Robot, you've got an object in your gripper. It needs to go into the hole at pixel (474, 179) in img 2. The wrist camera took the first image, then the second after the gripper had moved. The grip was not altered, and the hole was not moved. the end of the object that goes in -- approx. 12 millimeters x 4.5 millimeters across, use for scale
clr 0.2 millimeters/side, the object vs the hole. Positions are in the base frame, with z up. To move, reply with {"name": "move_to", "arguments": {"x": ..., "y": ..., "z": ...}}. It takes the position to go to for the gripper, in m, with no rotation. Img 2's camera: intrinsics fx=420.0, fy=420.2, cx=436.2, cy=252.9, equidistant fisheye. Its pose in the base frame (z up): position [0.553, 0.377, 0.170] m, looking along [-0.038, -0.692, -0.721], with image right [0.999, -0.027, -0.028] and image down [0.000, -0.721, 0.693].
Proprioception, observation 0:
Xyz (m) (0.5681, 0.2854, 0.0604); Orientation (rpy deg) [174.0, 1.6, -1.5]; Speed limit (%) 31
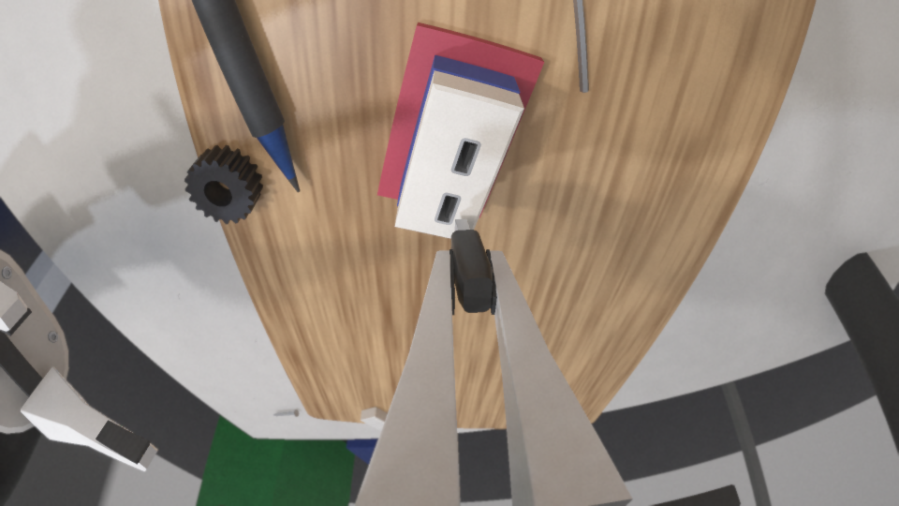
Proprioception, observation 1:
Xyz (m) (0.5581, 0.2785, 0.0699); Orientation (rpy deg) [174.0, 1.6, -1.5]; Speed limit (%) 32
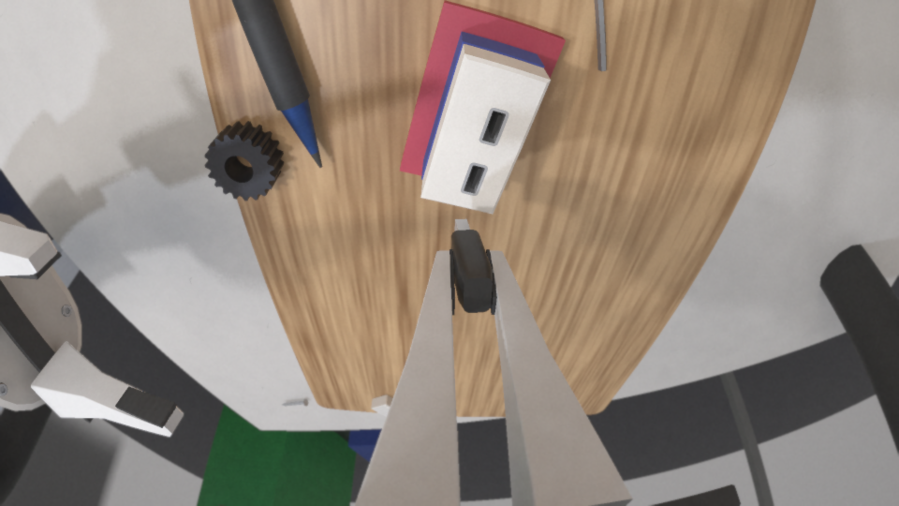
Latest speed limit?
32%

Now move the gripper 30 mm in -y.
{"name": "move_to", "arguments": {"x": 0.5581, "y": 0.2485, "z": 0.0699}}

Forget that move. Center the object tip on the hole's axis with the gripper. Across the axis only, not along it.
{"name": "move_to", "arguments": {"x": 0.5633, "y": 0.2933, "z": 0.0699}}

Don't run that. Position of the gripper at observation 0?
(0.5681, 0.2854, 0.0604)
